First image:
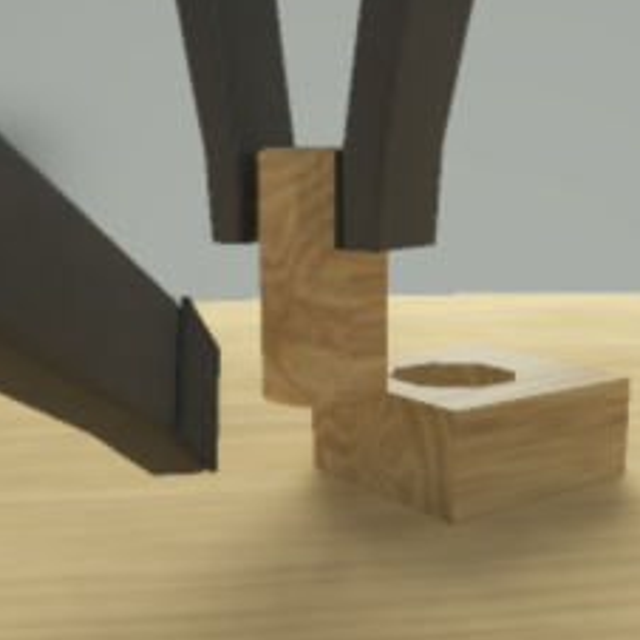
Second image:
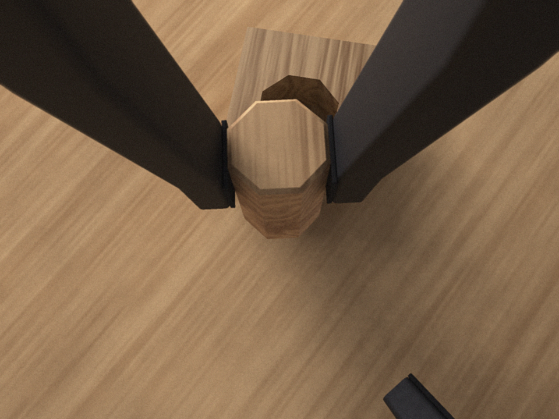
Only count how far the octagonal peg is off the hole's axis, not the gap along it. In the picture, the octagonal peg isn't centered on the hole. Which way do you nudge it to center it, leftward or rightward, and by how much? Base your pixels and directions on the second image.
Rightward, 5.3 mm

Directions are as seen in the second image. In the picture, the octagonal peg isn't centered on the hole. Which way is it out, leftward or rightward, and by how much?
Leftward, 5.3 mm

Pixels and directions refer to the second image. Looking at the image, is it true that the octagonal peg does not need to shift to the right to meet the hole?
No

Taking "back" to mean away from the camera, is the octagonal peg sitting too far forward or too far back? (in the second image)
too far forward
